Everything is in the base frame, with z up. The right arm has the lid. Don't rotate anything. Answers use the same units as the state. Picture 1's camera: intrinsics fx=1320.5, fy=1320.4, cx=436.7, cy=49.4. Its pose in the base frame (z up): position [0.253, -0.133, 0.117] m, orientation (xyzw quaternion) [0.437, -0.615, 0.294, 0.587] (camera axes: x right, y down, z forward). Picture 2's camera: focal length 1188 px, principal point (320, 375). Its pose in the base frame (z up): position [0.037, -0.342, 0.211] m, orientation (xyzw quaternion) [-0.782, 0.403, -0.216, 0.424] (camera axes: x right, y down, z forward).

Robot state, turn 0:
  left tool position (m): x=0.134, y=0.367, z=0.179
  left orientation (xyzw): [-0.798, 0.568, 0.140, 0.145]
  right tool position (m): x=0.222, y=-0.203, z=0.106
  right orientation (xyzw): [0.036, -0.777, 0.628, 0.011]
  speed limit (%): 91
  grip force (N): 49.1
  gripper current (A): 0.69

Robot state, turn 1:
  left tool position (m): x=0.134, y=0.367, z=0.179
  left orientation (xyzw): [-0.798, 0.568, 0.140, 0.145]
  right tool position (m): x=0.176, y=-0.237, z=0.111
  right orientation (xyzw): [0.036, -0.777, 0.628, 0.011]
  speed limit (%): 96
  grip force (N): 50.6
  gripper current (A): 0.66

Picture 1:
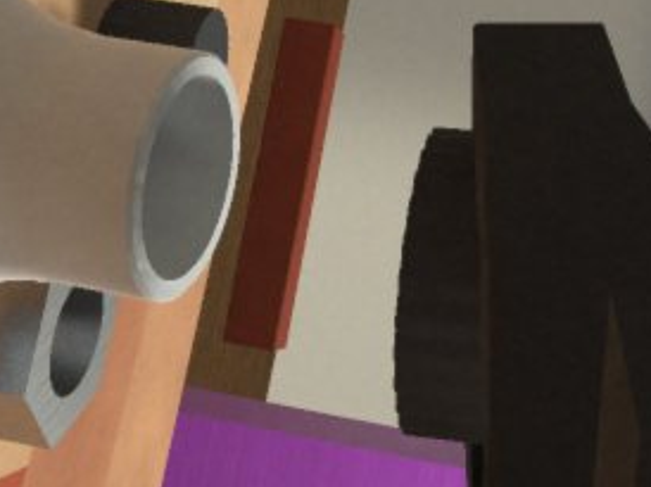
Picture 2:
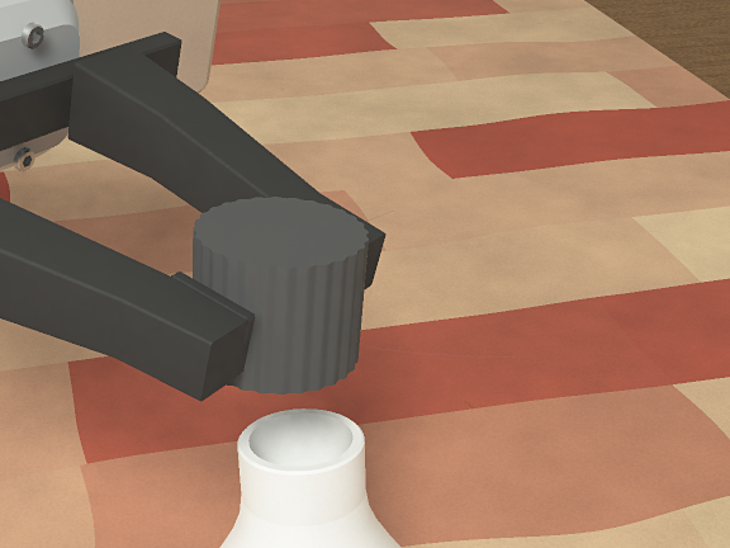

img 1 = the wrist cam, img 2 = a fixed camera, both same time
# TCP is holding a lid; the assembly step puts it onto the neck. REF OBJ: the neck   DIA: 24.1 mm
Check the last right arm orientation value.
[0.036, -0.777, 0.628, 0.011]

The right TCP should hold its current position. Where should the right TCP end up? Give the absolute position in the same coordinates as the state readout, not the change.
x=0.176, y=-0.237, z=0.111
